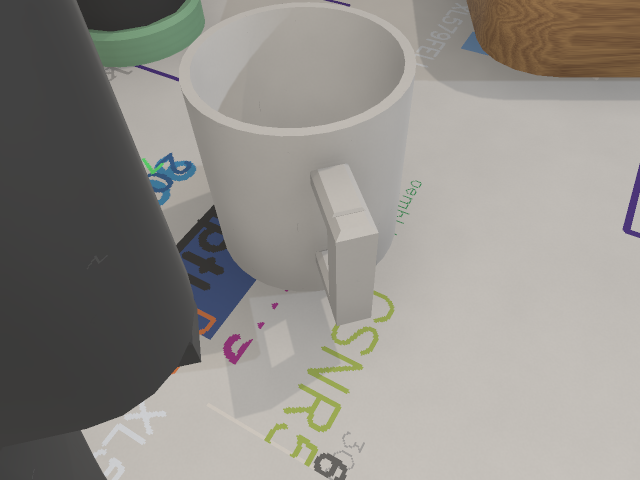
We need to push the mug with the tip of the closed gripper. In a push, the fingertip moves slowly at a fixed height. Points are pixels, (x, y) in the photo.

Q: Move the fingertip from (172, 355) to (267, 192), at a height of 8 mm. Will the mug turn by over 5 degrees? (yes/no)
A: yes
